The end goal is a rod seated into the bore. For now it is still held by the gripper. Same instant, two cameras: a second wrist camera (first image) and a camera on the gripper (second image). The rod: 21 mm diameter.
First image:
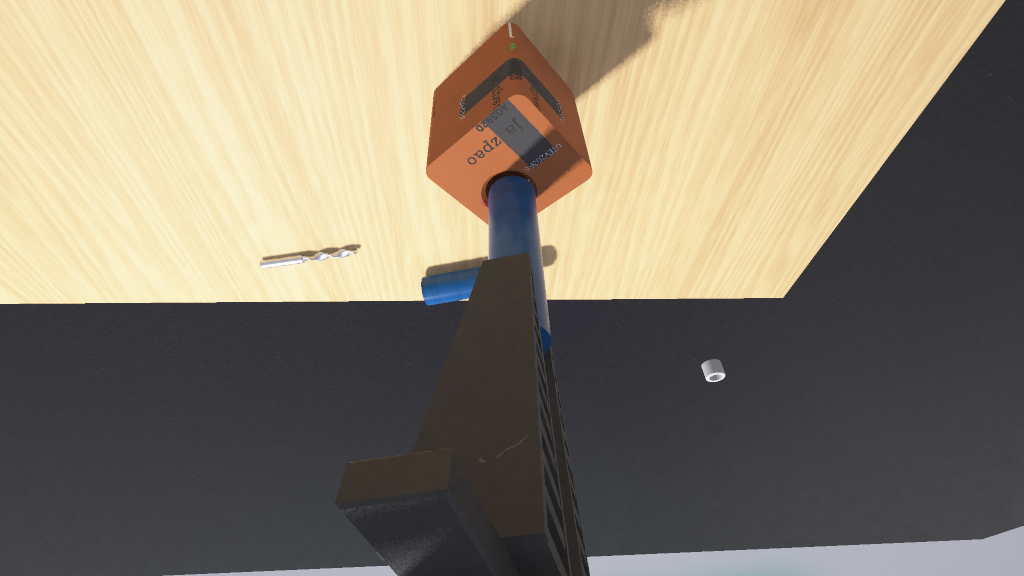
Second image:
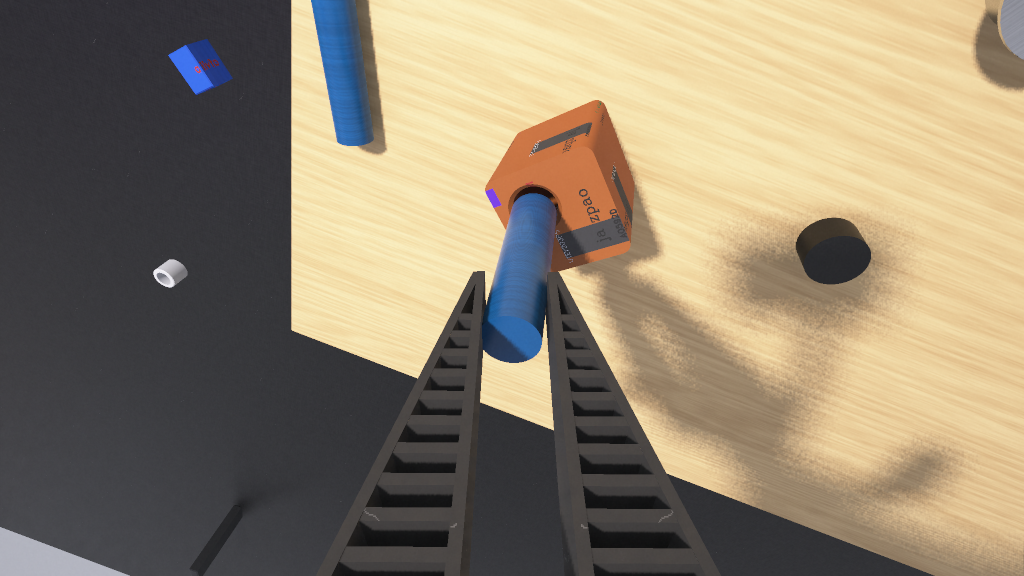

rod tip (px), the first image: (512, 195)
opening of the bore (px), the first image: (509, 193)
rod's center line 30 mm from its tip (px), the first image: (514, 238)
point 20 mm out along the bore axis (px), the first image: (511, 223)
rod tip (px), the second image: (533, 214)
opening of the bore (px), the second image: (534, 209)
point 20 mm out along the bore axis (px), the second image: (526, 231)
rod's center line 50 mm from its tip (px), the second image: (521, 278)
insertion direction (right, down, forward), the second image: [0.22, -0.59, 0.77]
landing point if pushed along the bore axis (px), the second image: (534, 211)
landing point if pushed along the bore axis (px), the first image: (511, 192)
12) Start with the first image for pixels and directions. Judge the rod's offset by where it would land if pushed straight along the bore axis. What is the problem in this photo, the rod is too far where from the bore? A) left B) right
B
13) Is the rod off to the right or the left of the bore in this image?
The right
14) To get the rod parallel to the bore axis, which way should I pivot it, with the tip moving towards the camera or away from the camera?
towards
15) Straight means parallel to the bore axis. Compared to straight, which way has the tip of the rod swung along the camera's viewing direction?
Away from the camera
